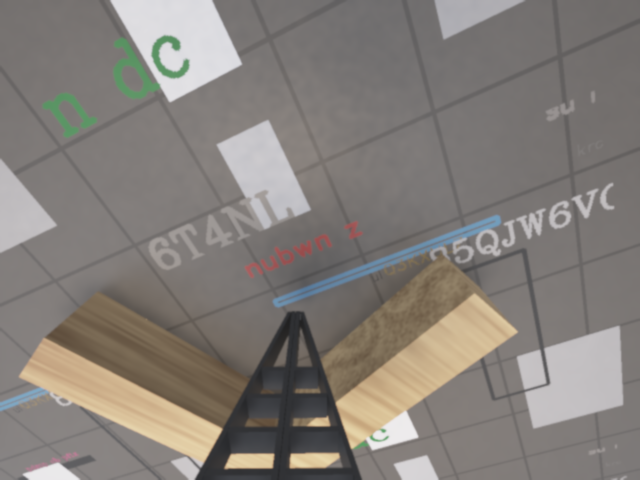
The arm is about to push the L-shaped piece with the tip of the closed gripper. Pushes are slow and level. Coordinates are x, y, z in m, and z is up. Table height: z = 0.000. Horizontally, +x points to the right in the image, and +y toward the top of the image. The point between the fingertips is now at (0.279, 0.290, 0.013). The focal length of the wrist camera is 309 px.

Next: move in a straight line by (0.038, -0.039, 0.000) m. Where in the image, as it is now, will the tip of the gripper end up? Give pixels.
(380, 387)

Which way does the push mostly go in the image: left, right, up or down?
right

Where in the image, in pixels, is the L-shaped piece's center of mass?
(276, 386)

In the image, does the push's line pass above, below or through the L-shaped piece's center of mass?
Above it

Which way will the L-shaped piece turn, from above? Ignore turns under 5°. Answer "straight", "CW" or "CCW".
CW

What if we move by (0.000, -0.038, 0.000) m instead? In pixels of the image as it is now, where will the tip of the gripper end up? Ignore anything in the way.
(298, 385)
